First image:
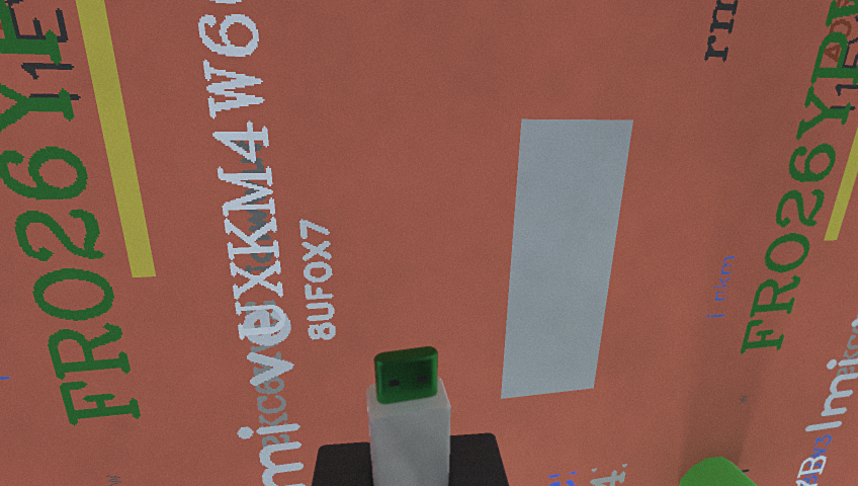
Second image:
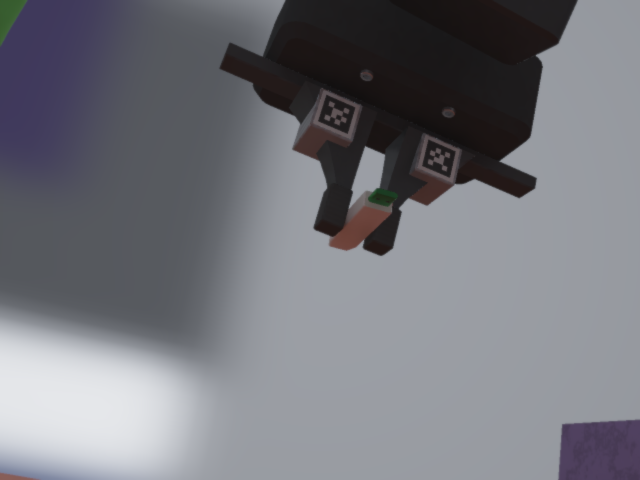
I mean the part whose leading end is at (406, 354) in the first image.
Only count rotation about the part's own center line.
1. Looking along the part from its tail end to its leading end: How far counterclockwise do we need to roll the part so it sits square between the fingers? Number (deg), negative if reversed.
+7.3

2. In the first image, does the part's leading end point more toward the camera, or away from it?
Toward

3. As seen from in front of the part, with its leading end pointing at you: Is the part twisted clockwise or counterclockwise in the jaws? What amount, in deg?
Counterclockwise, 7.3°
